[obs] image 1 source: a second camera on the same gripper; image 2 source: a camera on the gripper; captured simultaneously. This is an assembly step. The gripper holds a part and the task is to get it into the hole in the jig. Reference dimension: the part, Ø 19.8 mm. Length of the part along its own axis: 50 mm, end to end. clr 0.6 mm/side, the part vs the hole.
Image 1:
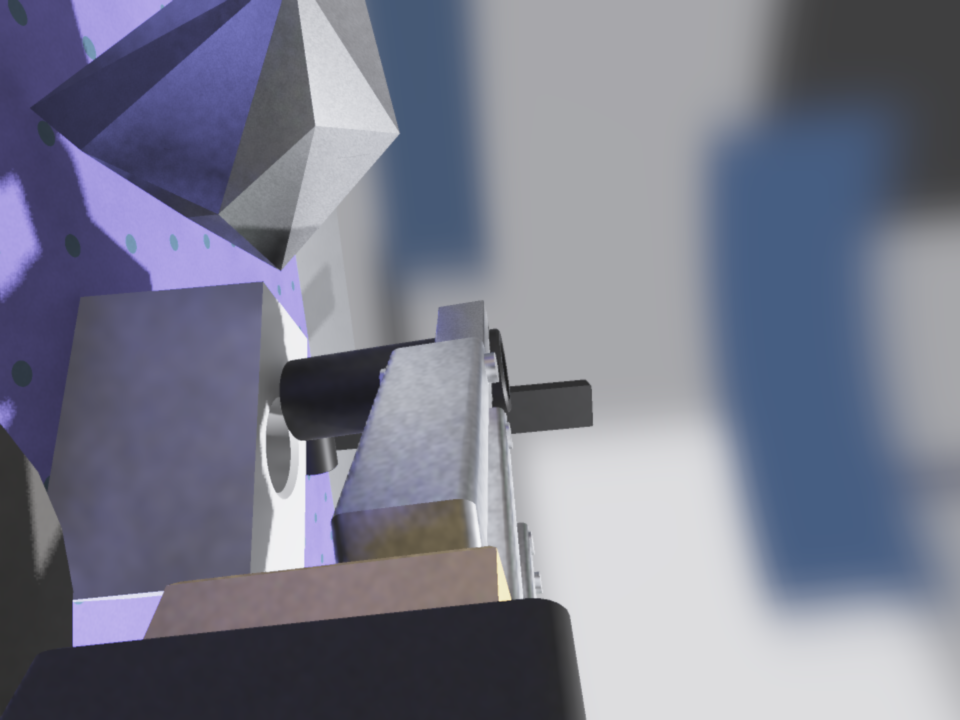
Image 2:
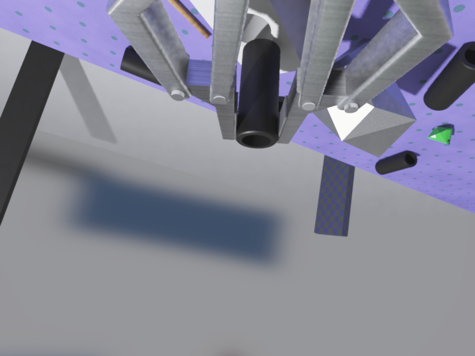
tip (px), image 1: [298, 400]
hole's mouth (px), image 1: [283, 447]
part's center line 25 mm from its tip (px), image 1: [399, 385]
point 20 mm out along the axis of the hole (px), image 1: [367, 439]
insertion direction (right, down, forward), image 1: [-1.00, 0.09, -0.03]
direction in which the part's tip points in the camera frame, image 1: [-0.98, 0.15, 0.10]
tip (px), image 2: [261, 52]
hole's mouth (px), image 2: [249, 32]
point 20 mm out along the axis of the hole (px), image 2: [242, 67]
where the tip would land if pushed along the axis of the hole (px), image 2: [262, 46]
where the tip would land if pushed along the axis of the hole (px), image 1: [282, 401]
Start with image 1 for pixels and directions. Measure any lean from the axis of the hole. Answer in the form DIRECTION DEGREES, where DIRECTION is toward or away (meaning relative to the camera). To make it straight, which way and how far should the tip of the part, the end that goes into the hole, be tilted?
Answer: toward 7.2
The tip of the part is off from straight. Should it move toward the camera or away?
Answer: toward
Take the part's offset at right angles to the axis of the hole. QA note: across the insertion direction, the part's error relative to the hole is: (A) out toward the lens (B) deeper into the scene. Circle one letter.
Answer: B
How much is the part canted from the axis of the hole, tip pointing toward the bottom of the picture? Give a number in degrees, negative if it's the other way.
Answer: +2.7
